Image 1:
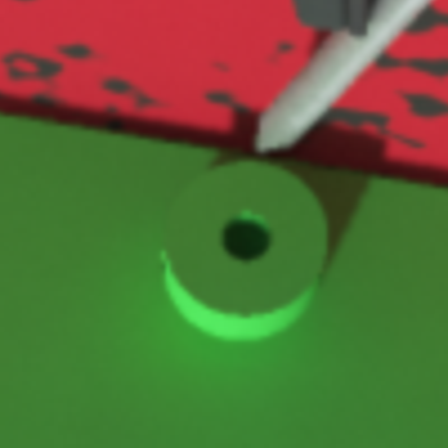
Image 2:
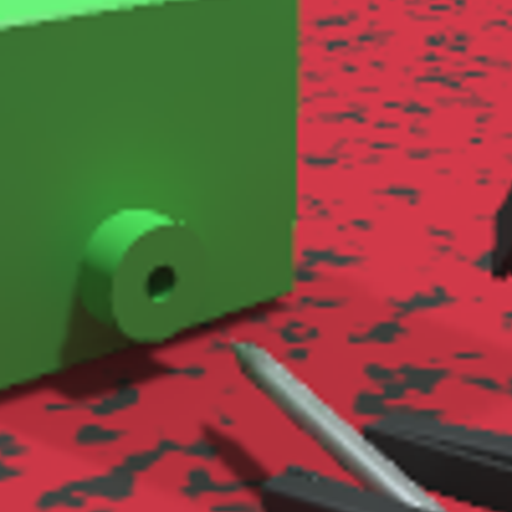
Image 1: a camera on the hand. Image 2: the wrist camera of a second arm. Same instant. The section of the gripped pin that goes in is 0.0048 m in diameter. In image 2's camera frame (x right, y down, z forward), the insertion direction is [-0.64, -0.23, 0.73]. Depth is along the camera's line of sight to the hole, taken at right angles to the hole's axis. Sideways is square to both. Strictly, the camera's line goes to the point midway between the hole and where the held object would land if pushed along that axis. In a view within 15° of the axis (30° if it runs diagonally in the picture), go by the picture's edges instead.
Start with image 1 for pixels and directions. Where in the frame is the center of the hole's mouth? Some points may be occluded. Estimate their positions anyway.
(246, 237)
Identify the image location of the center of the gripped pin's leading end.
(260, 147)
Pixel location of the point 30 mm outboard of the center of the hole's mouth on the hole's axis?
(257, 138)
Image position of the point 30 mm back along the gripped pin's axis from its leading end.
(356, 42)
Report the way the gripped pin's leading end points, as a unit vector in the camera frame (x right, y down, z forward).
[-0.42, 0.45, 0.79]
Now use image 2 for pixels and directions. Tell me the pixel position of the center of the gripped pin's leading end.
(232, 343)
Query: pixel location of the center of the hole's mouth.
(161, 283)
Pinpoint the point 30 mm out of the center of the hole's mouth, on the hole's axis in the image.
(287, 342)
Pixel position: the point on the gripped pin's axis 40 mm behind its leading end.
(360, 459)
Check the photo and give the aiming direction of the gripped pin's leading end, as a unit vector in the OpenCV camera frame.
[-0.40, -0.28, 0.87]
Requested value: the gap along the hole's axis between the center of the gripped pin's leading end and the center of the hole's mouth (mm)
18 mm
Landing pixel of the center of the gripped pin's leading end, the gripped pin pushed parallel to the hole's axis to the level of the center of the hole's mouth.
(160, 307)
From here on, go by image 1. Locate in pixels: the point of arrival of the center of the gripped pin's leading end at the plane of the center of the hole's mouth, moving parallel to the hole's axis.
(253, 204)
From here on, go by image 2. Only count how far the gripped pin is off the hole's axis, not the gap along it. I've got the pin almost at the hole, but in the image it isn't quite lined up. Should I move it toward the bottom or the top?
top
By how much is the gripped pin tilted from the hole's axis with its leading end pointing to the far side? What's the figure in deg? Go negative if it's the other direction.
13
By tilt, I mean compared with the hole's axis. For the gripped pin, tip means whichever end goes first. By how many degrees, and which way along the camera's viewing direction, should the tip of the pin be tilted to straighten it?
13° toward the camera
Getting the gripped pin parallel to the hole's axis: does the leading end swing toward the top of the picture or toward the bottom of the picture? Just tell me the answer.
down
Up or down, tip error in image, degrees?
Up 9°
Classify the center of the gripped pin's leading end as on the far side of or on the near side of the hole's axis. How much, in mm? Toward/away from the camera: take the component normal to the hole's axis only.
far side, 2 mm
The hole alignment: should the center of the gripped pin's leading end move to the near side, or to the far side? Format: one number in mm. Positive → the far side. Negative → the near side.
-2
